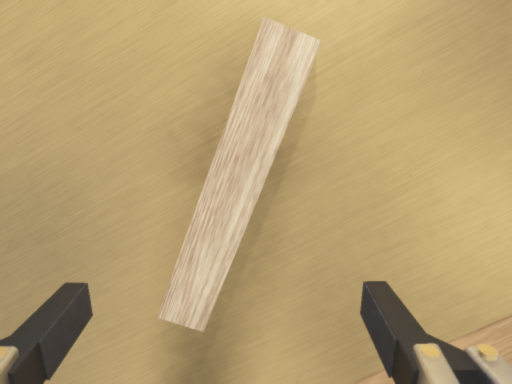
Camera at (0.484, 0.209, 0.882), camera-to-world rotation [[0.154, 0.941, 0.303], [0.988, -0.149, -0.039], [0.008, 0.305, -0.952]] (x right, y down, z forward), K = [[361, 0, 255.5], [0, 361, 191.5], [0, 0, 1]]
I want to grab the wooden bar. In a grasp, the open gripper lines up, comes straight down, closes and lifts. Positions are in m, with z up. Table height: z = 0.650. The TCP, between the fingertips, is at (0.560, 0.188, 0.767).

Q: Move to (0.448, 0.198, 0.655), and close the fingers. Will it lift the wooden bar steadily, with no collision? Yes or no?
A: No

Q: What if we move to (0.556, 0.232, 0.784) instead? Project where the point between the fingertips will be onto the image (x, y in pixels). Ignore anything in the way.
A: (357, 298)

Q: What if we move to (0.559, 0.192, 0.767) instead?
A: (237, 296)

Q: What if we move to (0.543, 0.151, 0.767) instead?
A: (118, 273)

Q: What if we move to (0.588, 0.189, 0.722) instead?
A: (245, 293)

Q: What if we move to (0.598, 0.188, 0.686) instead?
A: (246, 275)

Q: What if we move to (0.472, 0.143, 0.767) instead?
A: (28, 73)

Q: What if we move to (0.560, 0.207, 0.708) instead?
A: (270, 227)

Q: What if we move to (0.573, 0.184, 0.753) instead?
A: (225, 306)
